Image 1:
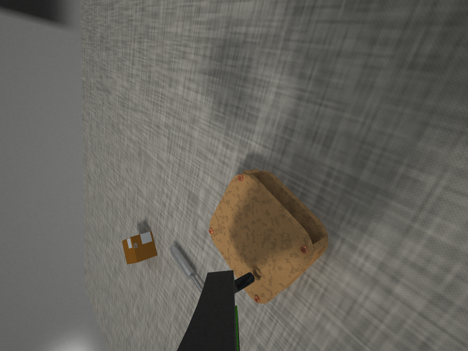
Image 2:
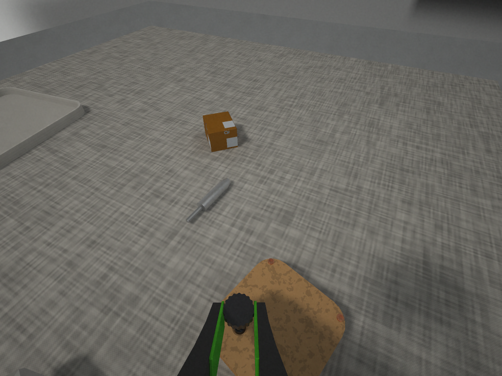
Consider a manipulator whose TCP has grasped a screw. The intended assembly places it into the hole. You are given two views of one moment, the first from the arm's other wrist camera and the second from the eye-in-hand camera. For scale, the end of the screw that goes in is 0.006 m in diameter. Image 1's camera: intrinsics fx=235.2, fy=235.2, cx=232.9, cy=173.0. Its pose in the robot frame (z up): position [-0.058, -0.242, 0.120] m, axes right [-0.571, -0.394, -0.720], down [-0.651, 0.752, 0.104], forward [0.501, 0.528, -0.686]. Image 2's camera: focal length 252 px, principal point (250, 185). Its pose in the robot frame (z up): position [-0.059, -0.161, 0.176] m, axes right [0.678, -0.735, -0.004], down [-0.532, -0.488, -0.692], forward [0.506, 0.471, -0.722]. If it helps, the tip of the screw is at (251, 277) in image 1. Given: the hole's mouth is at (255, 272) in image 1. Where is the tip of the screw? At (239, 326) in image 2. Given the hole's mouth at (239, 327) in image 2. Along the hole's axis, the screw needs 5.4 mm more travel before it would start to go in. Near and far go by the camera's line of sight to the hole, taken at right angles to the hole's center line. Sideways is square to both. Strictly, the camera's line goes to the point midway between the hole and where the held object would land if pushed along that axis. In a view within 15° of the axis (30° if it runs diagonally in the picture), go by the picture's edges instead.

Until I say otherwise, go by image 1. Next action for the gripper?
Shift the screw 0.7 mm toward the top of the picture and 0.9 mm further from the camera. Then guide it straight in.
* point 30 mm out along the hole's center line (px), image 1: (216, 296)
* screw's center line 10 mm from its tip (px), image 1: (238, 284)
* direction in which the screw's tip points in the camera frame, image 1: [0.71, -0.08, 0.70]
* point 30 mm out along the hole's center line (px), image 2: (237, 308)
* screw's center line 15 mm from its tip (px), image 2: (239, 318)
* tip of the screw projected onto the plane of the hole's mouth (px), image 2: (239, 329)
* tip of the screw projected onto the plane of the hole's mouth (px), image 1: (257, 273)
